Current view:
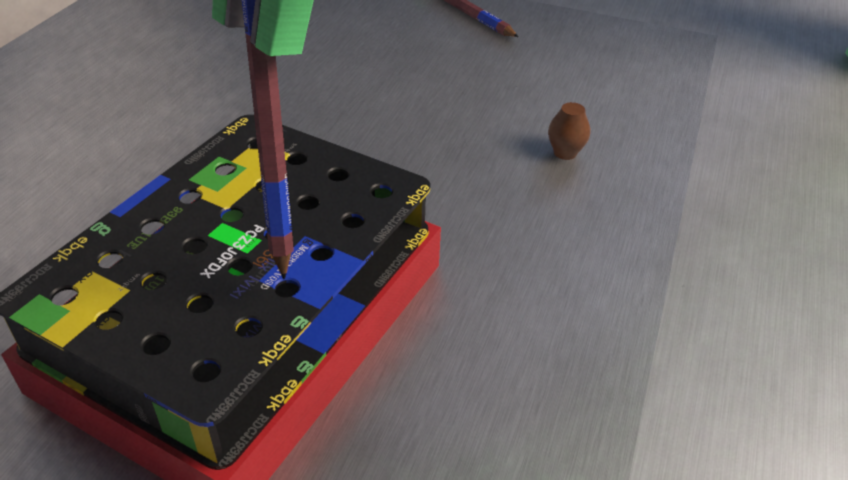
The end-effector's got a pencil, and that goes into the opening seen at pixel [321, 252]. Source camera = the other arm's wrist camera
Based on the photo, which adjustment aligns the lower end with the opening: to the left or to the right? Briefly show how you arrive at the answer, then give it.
Lower end at x=284, y=278, opening at x=321, y=252
Gap along the axis ≈ 11.5 mm
Pushed straight in, it lands at x=287, y=302
Its miss has a component of 39.5 px to the left
Scale that way ≈ 2.83 px/mm
Offset = 39.5 / 2.83 = 14.0 mm
Final answer: Right
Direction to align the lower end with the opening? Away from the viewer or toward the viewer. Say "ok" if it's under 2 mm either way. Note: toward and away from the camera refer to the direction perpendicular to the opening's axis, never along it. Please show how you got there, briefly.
Lower end at x=284, y=278, opening at x=321, y=252
Gap along the axis ≈ 11.5 mm
Pushed straight in, it lands at x=287, y=302
Its miss has a component of 45.9 px toward the viewer
Scale that way ≈ 1.97 px/mm
Offset = 45.9 / 1.97 = 23.3 mm
Final answer: Away
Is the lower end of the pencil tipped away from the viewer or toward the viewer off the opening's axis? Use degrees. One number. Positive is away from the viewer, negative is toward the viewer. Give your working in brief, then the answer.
If it were straight, the pencil would be seen about 45° from end-on
It's seen about 60° from end-on
Its back end leans 60 - 45 = 15° away from the viewer, so its lower end points toward the viewer
Final answer: -15
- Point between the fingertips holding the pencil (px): x=256, y=34
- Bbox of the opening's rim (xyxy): [309, 244, 333, 260]
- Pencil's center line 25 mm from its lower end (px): x=277, y=211
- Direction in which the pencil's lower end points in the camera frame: [0.00, 0.89, 0.46]
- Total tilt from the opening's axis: 15 degrees
